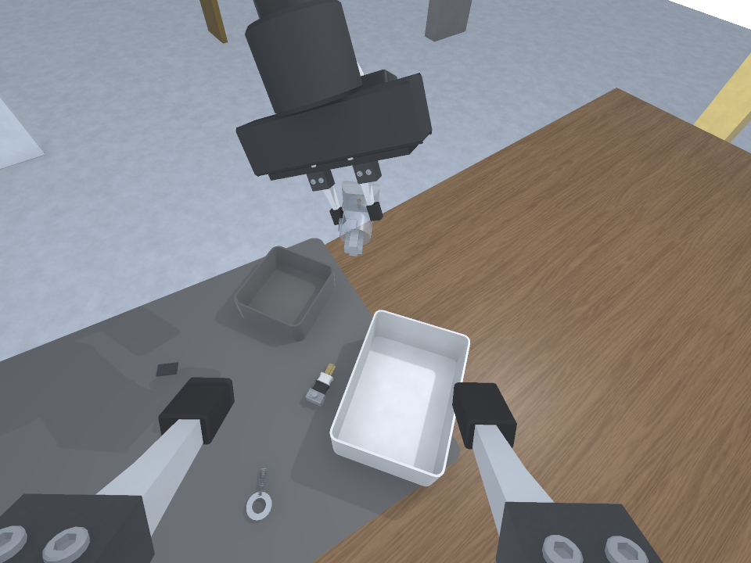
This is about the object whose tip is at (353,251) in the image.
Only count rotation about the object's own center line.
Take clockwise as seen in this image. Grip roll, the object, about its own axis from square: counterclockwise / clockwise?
Clockwise
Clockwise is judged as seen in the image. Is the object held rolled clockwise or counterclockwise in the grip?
Clockwise
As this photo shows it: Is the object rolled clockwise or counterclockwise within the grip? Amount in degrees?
Clockwise, 26°
